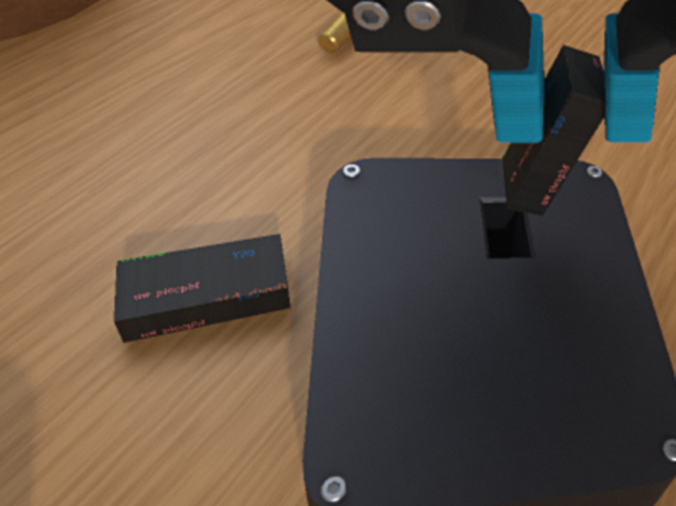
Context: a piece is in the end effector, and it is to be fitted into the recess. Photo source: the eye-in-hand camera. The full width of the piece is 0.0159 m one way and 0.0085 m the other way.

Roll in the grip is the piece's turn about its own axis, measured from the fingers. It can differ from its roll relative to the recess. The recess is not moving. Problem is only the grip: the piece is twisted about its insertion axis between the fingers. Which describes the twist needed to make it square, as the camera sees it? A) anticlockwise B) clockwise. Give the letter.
B

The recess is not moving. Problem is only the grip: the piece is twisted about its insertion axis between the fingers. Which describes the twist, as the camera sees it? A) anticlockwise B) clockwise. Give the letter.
A

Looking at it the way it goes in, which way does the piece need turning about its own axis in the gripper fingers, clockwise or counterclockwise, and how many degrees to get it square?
8° clockwise

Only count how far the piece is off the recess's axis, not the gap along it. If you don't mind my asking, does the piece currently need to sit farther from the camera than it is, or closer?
farther

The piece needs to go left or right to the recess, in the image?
Left

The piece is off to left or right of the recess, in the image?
Right

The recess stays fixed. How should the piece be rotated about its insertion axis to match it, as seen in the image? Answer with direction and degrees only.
counterclockwise 4 degrees

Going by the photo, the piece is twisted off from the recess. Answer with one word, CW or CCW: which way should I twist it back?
CCW

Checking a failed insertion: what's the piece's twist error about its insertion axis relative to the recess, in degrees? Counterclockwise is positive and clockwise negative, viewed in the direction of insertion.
-4°

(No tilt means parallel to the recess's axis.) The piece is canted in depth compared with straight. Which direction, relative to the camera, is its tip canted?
Toward the camera

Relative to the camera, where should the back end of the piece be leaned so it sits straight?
Toward the camera

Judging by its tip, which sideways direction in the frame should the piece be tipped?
Right

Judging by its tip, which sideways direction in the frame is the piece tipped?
Left
